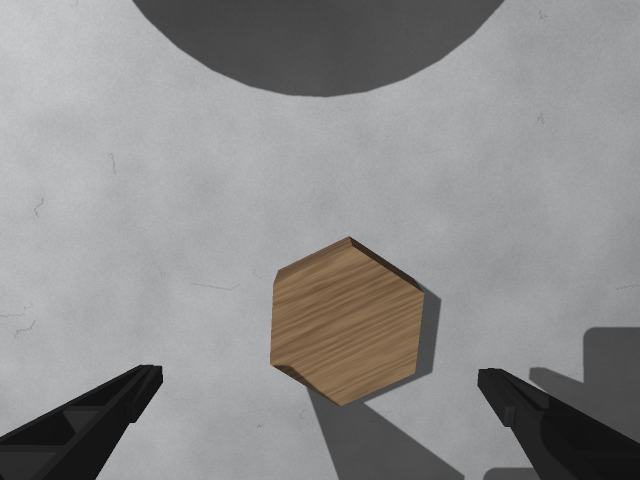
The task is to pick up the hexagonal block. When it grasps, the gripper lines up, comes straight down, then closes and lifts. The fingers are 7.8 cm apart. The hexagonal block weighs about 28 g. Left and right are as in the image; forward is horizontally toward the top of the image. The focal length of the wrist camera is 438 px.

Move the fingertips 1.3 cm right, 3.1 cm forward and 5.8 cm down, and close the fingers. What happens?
The fingers miss it, and close on air.
